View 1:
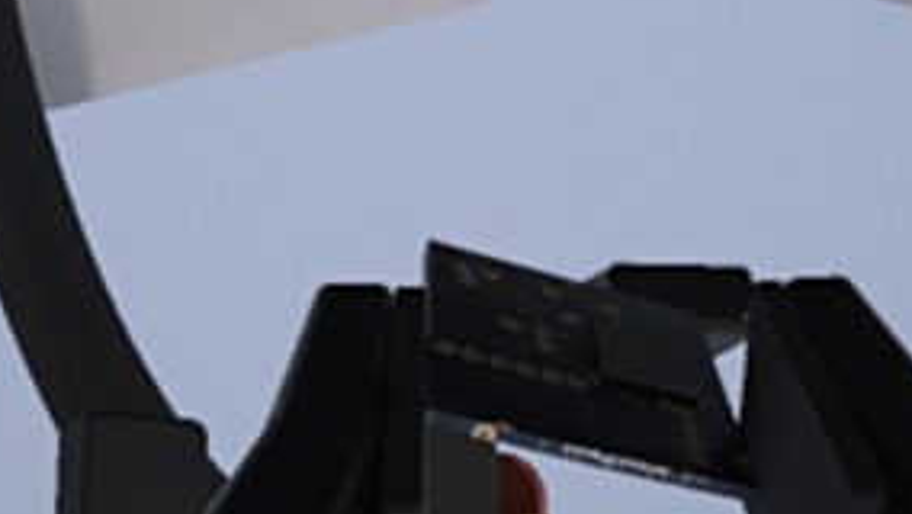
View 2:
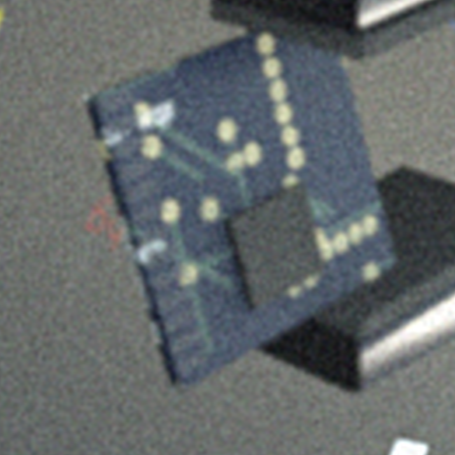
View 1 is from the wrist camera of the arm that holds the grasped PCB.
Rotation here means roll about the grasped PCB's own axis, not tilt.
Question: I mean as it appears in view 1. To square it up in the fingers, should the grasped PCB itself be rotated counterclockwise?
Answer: Yes
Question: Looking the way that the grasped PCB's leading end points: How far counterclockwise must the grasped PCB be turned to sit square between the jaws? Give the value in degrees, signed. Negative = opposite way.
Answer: 18
